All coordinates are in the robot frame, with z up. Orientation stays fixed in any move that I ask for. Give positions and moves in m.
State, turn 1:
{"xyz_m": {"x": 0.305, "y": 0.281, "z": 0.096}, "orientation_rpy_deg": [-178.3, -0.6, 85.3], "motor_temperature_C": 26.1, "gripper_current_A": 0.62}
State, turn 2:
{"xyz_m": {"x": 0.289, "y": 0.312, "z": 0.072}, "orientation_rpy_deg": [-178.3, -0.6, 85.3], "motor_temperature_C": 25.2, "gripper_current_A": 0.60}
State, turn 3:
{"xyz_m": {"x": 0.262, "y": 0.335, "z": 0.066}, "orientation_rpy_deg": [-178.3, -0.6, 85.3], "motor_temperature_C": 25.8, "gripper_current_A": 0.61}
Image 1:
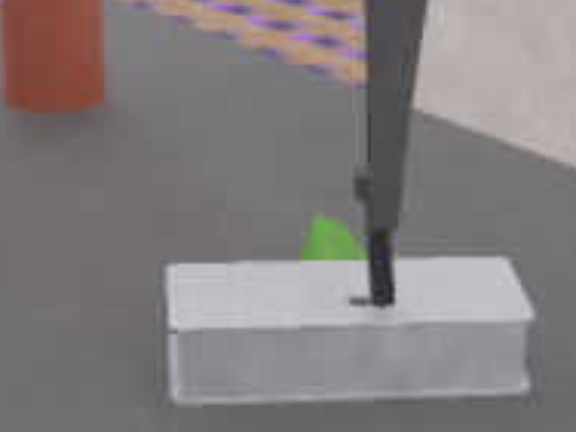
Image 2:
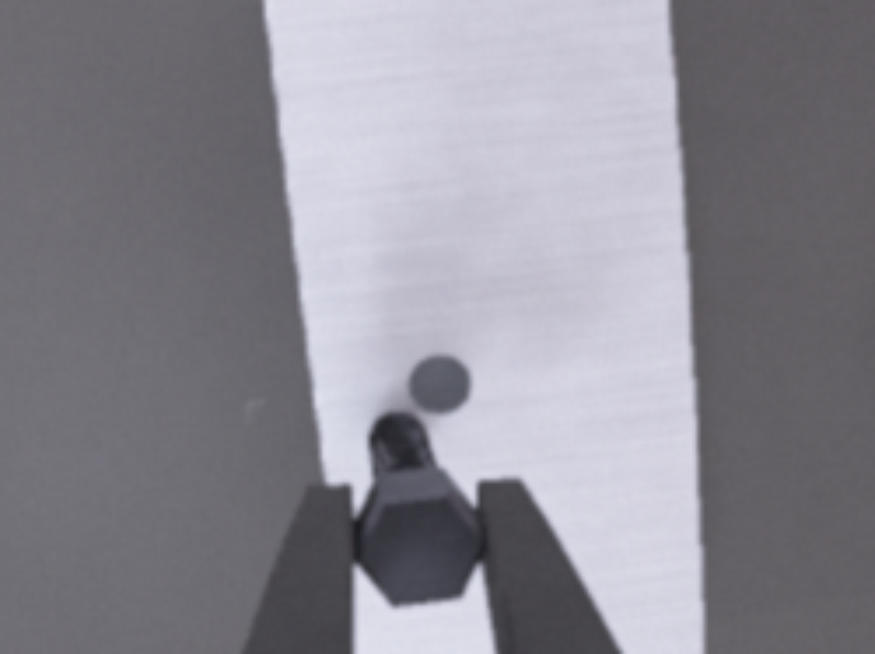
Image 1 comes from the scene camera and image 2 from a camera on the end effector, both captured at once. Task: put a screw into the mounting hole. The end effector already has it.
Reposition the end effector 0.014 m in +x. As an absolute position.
{"x": 0.276, "y": 0.335, "z": 0.066}
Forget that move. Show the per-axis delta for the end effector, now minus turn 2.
{"x": -0.027, "y": 0.023, "z": -0.006}
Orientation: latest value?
[-178.3, -0.6, 85.3]
